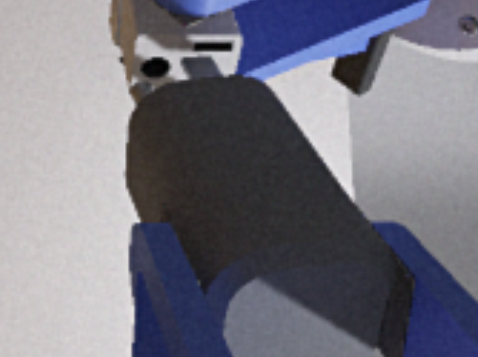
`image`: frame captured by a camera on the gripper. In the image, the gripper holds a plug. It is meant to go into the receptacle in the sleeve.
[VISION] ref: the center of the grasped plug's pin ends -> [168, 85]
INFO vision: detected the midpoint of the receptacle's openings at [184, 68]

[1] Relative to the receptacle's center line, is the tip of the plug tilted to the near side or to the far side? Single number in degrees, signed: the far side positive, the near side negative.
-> 5

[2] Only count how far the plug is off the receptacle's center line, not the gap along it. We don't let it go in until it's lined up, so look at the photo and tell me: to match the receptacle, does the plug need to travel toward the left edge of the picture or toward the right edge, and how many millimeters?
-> Toward the right edge, 4.1 mm

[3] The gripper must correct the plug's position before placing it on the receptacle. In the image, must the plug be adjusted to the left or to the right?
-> To the right

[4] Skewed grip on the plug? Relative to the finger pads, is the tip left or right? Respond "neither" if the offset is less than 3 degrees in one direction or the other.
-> left

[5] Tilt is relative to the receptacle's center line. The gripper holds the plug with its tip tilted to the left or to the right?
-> The tip is tilted to the left.

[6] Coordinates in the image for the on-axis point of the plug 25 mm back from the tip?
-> [214, 171]

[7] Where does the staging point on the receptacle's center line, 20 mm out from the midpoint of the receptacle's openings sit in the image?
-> [205, 143]

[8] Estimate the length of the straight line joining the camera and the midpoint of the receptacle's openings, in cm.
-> 19.0 cm

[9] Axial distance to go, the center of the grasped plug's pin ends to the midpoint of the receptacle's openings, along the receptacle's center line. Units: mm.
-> 2.9 mm

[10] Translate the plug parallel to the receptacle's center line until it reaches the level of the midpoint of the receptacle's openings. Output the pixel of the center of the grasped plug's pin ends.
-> [165, 75]

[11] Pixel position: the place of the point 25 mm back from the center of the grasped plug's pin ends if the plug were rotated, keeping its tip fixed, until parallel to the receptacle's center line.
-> [192, 185]

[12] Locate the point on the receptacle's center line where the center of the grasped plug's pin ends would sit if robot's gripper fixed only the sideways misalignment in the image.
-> [187, 78]
